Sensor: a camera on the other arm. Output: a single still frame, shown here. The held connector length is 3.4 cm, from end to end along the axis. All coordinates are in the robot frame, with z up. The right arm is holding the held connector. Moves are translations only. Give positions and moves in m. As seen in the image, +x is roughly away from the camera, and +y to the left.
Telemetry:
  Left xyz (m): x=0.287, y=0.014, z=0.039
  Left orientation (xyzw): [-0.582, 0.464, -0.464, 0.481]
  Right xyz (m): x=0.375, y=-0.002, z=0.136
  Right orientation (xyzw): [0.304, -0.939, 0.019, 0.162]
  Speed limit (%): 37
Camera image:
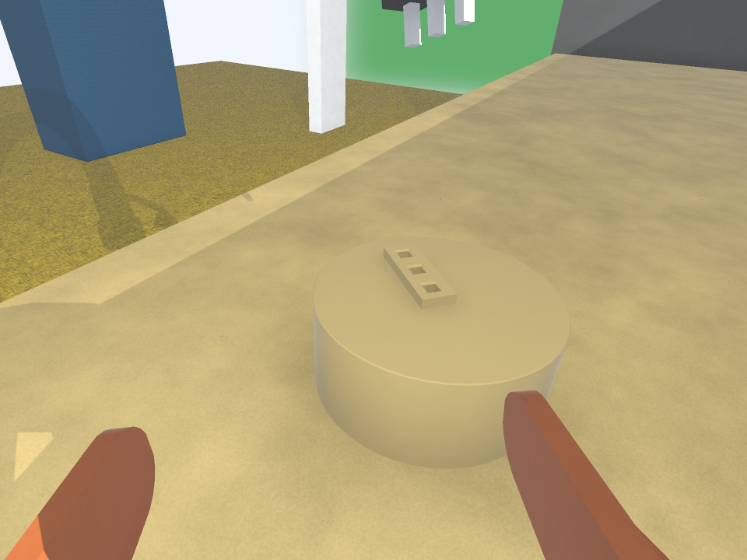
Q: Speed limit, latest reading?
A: 37%
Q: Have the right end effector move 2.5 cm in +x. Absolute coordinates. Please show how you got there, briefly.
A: Now at x=0.375, y=-0.002, z=0.136
Move by x=0.025, y=0.000, z=0.000
x: 0.375 + 0.025 = 0.400
y: -0.002 + 0.000 = -0.002
z: 0.136 + 0.000 = 0.136
Answer: x=0.400, y=-0.002, z=0.136
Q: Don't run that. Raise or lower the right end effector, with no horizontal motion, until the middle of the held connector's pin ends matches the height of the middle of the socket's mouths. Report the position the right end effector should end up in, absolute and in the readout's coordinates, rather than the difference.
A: x=0.375, y=-0.002, z=0.063
